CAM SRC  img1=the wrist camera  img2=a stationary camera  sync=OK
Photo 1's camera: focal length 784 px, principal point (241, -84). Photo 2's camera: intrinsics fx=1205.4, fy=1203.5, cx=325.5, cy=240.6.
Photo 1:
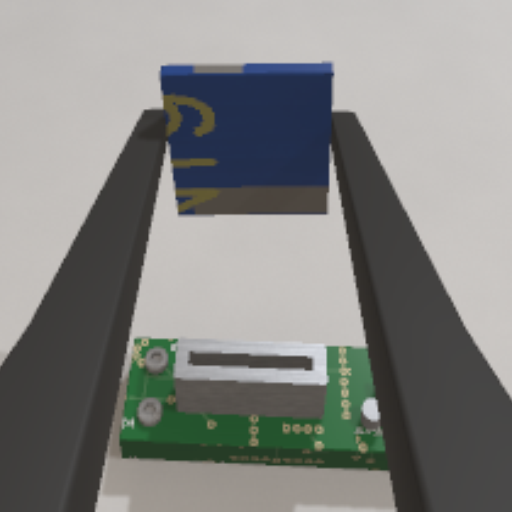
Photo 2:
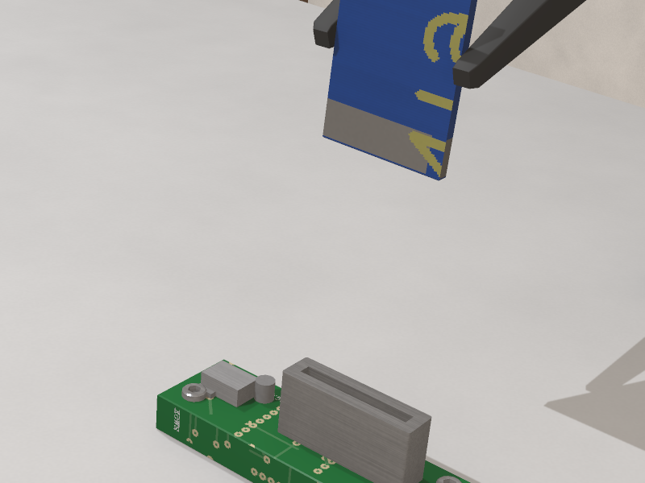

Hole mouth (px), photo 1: (250, 360)
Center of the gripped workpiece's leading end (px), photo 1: (252, 209)
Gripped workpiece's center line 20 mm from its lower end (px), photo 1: (248, 126)
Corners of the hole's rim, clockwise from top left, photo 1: (189, 351), (313, 356), (313, 370), (187, 364)
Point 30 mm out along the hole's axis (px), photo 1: (251, 272)
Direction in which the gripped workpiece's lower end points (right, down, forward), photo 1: [0.04, 0.82, 0.56]
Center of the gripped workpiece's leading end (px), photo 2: (382, 157)
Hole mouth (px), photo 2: (355, 393)
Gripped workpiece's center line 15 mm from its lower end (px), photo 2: (395, 73)
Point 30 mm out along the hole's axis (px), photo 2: (372, 249)
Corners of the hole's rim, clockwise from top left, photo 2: (300, 371), (308, 366), (413, 416), (405, 422)
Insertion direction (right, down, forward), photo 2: [-0.09, 0.90, 0.42]
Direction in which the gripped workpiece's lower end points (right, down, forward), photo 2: [-0.12, 0.89, 0.43]
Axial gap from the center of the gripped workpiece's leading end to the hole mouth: 4.75 cm
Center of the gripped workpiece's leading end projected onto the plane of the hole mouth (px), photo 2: (355, 393)
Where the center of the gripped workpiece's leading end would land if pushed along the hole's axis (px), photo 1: (250, 360)
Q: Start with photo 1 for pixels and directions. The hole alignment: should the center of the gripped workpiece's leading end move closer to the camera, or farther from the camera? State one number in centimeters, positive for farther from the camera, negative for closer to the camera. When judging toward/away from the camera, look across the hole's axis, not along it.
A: -0.01
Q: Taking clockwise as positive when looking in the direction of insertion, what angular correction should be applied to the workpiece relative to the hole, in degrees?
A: 2°
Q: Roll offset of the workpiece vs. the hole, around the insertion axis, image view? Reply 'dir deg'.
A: ccw 2
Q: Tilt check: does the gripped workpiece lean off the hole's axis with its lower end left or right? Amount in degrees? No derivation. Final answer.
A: 2° right
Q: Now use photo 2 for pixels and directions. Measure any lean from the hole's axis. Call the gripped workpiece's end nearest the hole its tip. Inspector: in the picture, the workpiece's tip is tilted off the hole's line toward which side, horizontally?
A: Left
